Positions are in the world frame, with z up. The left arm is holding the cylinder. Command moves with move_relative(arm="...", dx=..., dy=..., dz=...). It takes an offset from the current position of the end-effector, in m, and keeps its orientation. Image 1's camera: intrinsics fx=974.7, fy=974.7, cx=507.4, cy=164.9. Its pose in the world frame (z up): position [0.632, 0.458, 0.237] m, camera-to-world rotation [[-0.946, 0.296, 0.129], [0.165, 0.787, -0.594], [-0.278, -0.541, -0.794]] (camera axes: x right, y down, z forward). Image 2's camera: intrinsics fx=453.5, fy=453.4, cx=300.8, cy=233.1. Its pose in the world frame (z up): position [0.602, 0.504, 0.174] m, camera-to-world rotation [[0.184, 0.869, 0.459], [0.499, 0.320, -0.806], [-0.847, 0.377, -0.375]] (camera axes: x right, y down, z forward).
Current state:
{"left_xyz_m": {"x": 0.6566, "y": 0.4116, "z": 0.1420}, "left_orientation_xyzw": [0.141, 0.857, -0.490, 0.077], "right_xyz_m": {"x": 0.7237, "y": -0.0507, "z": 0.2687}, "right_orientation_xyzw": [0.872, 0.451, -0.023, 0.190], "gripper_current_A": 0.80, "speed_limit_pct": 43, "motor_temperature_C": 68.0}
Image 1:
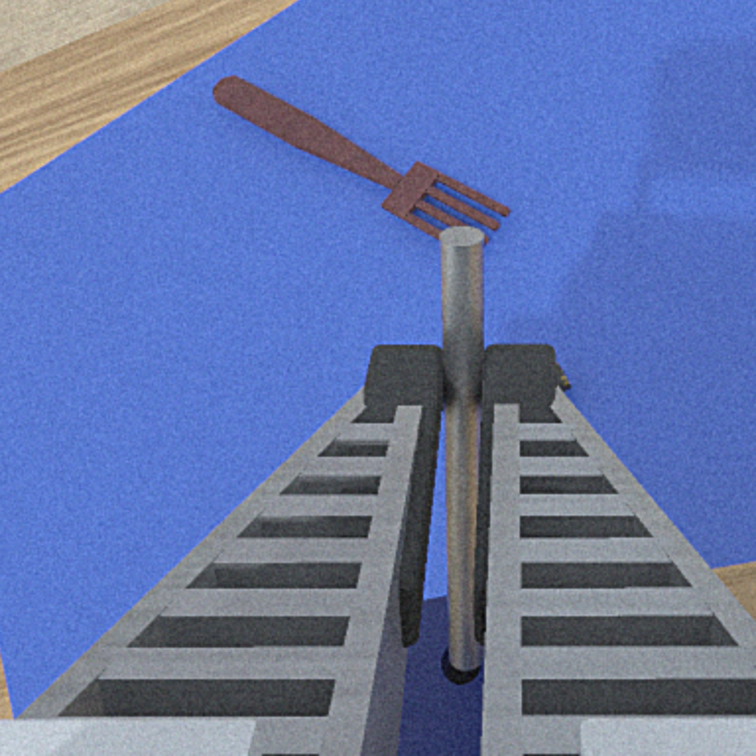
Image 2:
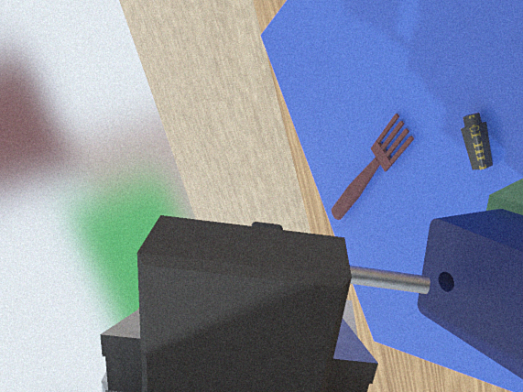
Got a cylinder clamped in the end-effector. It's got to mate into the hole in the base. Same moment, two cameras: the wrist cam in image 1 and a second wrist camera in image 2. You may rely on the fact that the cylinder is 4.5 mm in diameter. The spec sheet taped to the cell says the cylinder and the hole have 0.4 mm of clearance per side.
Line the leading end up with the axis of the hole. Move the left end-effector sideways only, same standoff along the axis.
move_relative(arm="left", dx=0.0009, dy=-0.0007, dz=0.0003)

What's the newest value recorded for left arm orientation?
[0.141, 0.857, -0.490, 0.077]
